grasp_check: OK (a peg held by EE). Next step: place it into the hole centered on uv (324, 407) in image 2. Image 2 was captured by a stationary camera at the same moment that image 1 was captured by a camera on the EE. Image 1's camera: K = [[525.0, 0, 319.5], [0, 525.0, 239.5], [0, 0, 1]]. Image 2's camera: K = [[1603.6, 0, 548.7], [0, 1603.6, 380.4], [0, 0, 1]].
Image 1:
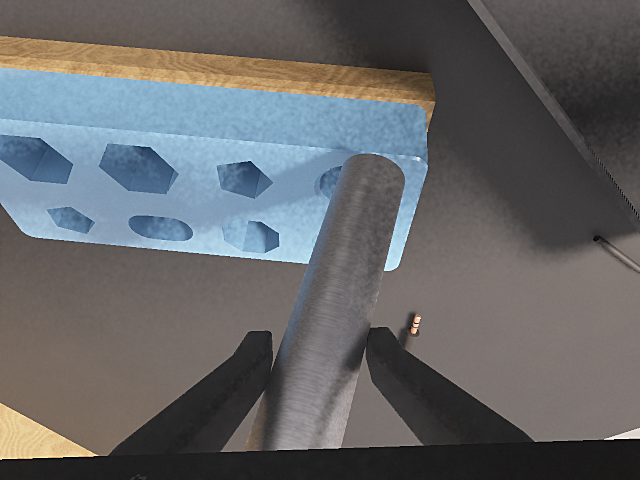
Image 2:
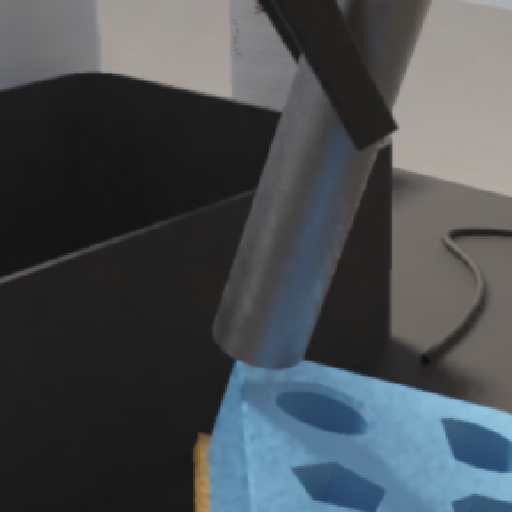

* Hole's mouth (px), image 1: (349, 189)
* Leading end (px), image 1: (372, 177)
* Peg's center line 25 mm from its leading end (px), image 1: (356, 232)
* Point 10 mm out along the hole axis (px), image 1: (347, 209)
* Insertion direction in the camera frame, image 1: [0.09, -0.82, 0.56]
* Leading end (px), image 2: (258, 341)
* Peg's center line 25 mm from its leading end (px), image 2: (287, 257)
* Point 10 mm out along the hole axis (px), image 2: (337, 371)
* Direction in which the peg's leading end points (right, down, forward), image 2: [-0.36, 0.80, 0.48]
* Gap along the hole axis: 9.5 mm
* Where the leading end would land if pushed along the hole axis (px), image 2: (247, 375)
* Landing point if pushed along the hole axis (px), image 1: (373, 157)

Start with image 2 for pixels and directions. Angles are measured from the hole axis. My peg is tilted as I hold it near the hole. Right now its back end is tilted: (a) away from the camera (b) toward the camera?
b

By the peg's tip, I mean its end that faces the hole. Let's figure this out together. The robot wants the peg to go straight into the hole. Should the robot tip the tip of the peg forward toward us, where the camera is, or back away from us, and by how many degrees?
Forward toward us, 10 degrees.

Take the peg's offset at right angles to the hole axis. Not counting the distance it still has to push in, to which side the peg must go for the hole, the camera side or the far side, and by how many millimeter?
To the camera side, 3.7 mm.

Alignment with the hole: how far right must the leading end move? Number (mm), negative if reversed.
+20.3

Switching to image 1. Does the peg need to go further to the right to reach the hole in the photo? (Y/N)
N

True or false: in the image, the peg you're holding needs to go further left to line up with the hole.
True
